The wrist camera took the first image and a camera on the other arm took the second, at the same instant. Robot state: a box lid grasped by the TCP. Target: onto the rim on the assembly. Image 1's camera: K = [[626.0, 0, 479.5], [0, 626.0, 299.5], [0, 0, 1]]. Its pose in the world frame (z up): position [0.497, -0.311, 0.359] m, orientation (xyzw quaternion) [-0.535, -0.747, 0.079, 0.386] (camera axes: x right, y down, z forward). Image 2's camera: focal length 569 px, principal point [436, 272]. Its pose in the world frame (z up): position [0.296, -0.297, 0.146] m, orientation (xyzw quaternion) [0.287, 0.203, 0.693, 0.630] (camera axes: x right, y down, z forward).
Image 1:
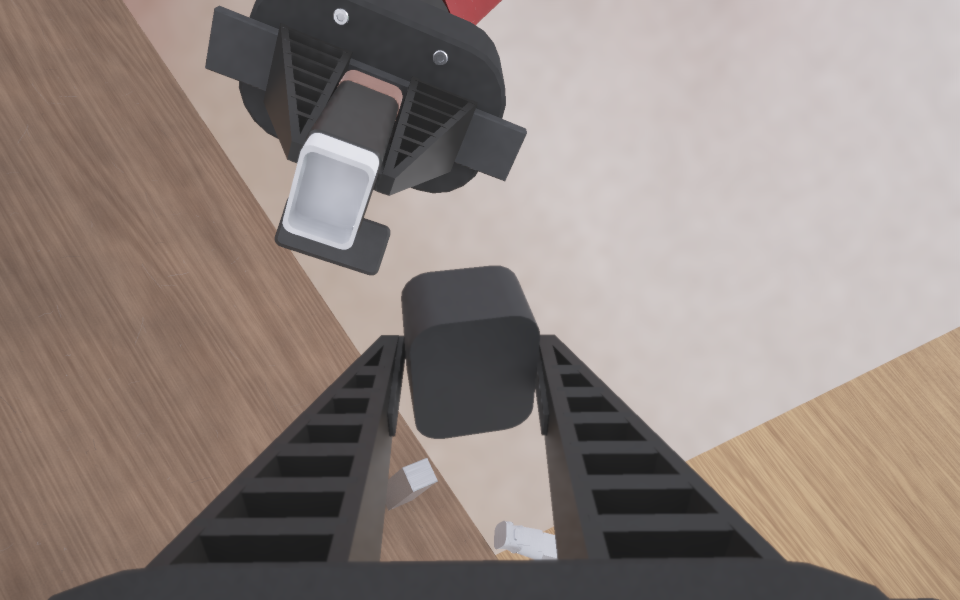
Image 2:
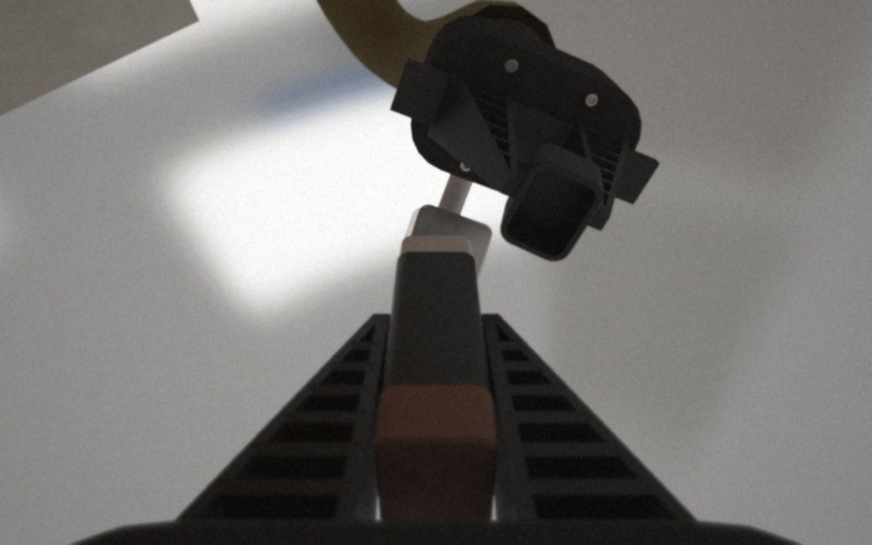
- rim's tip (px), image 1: [327, 199]
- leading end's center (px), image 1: [460, 327]
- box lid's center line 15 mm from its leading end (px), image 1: [474, 378]
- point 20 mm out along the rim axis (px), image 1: [309, 241]
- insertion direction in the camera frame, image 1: [-0.02, -0.55, 0.83]
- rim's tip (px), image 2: [435, 275]
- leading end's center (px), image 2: [549, 214]
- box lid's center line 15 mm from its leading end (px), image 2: [551, 193]
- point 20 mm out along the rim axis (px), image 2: [435, 236]
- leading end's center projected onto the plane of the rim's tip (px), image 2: [570, 270]
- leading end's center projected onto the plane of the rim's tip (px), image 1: [461, 252]
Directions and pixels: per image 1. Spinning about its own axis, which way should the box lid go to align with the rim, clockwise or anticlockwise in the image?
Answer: It should go clockwise.
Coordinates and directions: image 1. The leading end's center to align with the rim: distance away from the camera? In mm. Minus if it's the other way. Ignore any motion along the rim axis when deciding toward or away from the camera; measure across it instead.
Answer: -6.0
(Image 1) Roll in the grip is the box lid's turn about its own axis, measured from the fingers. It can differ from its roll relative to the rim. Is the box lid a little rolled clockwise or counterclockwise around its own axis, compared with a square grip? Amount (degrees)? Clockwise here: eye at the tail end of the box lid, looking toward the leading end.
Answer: 0°
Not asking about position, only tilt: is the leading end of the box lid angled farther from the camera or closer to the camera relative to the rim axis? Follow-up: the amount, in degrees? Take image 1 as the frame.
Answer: closer, 1°
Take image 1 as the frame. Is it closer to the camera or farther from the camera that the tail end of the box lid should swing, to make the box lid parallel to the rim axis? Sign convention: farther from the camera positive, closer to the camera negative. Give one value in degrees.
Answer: -1
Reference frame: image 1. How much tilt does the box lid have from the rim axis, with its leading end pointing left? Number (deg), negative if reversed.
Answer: +11
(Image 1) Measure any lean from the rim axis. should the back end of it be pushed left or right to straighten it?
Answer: left
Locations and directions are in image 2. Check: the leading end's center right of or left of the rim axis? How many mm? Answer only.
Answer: right, 33.3 mm
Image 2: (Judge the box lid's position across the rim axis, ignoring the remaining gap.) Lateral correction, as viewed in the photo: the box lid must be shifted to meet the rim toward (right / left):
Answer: Left
